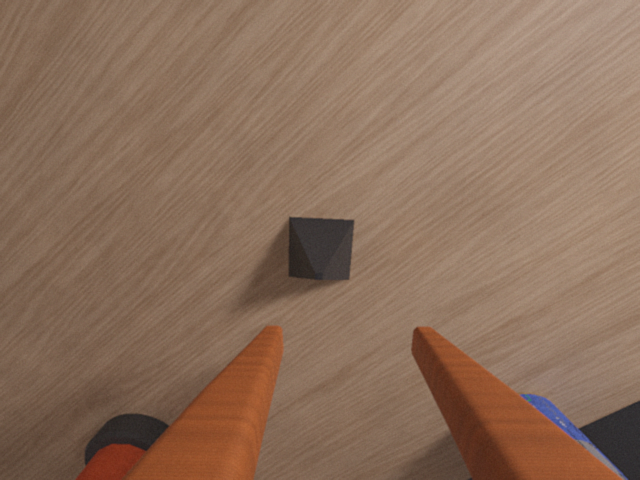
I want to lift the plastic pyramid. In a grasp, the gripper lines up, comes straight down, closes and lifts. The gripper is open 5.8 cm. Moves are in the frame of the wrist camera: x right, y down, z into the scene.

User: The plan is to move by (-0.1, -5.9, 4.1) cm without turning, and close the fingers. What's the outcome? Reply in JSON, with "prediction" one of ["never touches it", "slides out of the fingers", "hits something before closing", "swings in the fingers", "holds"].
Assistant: {"prediction": "never touches it"}

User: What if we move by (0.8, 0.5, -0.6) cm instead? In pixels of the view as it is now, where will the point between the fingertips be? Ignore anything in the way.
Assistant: (367, 356)

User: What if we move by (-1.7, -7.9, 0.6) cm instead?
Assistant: (310, 167)
